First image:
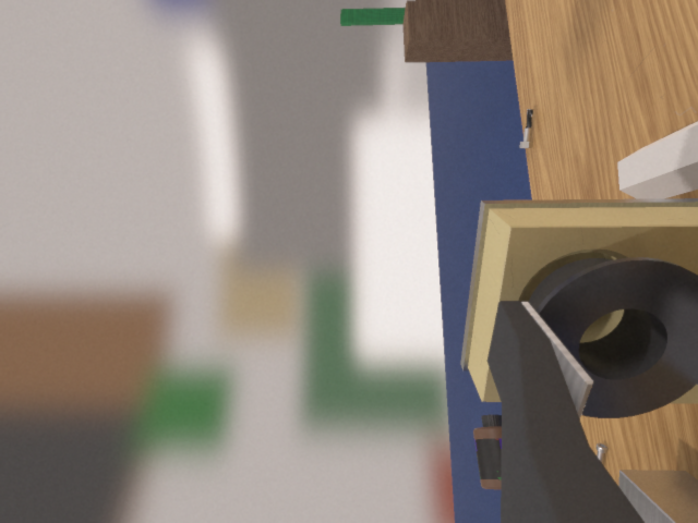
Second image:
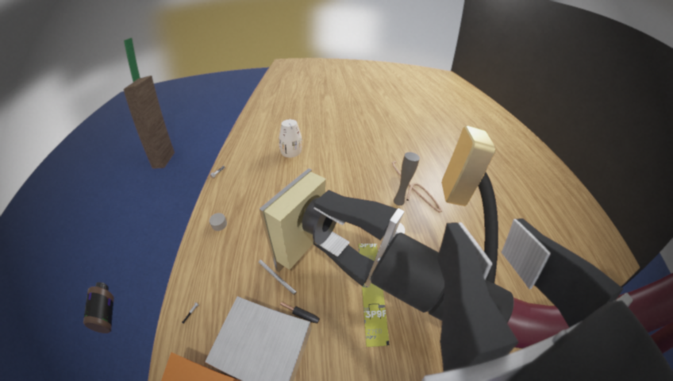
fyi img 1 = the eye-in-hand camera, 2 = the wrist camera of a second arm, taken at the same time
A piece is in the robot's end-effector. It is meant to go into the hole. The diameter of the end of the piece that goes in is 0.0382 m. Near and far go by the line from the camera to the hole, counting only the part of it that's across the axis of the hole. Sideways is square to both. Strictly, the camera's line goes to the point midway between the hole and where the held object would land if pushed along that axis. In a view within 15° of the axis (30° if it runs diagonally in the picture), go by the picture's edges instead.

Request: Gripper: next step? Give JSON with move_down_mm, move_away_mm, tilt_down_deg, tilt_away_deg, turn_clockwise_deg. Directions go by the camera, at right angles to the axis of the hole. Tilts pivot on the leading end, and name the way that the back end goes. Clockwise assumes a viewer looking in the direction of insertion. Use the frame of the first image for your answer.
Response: {"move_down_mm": 0.0, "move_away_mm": 0.0, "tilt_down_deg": 1, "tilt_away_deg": 4, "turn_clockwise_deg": 0}
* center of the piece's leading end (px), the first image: [586, 312]
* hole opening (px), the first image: [580, 306]
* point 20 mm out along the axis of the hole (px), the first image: [618, 343]
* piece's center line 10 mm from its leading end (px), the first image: [603, 328]
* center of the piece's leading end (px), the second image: [312, 214]
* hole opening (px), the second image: [309, 213]
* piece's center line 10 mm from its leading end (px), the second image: [320, 218]
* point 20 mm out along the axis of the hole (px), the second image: [325, 221]
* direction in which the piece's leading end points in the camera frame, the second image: [-0.87, -0.33, 0.37]
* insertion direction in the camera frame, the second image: [-0.84, -0.40, 0.37]
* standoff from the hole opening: 3.4 mm
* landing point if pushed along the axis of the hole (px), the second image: [309, 213]
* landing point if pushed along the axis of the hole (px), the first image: [580, 306]
